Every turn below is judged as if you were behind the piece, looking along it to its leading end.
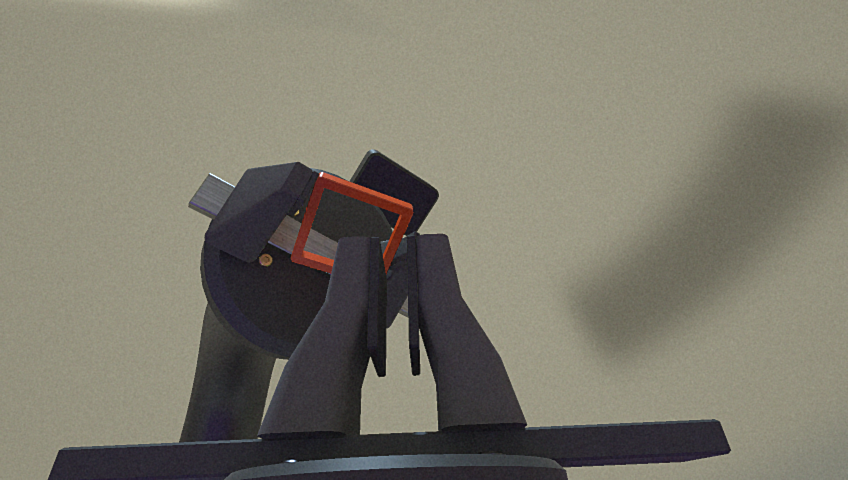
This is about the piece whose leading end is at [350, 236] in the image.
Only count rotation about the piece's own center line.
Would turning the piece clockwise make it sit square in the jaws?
No

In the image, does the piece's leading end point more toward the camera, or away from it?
Toward
